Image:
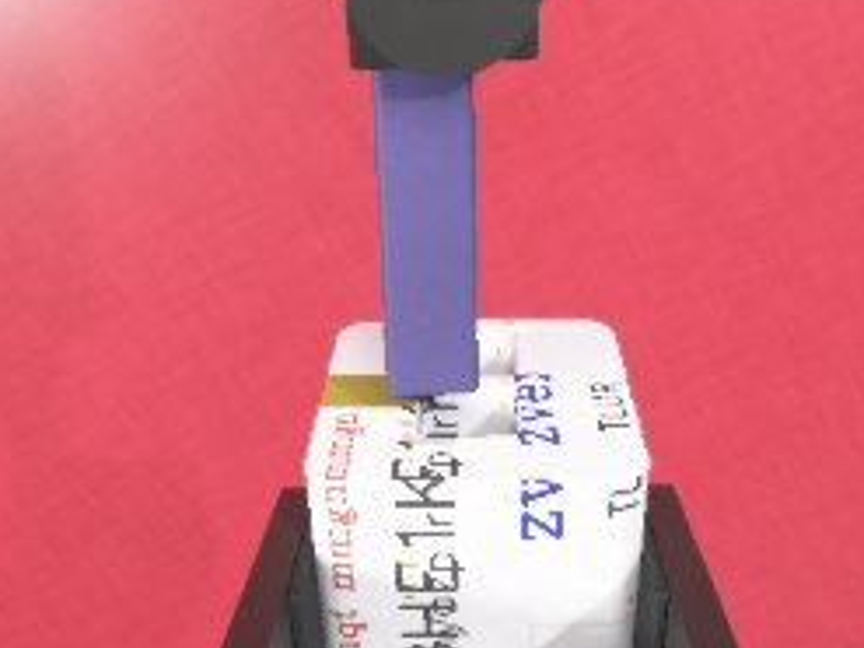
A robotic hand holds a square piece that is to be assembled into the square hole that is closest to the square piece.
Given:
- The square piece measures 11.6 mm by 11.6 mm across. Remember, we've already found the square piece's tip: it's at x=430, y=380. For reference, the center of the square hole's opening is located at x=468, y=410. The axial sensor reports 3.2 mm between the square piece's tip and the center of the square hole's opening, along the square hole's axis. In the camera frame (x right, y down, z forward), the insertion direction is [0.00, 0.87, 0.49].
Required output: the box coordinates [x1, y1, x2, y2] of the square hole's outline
[416, 385, 521, 436]
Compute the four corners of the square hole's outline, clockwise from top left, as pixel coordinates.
x=420, y=386, x=517, y=385, x=521, y=435, x=416, y=436
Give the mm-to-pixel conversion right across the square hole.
7.6
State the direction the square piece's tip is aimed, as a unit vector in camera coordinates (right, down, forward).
[0.01, 0.93, 0.37]
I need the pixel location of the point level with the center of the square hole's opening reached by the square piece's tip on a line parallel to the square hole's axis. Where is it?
x=431, y=401
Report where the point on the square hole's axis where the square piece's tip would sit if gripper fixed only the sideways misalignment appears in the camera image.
x=468, y=388
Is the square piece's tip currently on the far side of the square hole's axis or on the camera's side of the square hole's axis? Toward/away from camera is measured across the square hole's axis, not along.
far side
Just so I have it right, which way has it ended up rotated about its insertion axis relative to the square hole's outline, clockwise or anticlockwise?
Anticlockwise
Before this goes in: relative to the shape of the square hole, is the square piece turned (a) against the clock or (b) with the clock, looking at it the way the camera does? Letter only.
a
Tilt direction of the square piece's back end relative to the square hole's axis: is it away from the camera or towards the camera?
away
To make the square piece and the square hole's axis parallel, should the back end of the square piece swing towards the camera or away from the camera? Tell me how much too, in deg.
7° towards
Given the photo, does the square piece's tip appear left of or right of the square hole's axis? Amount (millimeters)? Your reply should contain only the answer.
4.9 mm left
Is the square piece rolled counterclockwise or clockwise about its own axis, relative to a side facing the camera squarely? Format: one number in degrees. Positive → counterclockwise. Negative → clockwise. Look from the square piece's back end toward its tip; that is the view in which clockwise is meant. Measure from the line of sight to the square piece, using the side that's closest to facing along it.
4
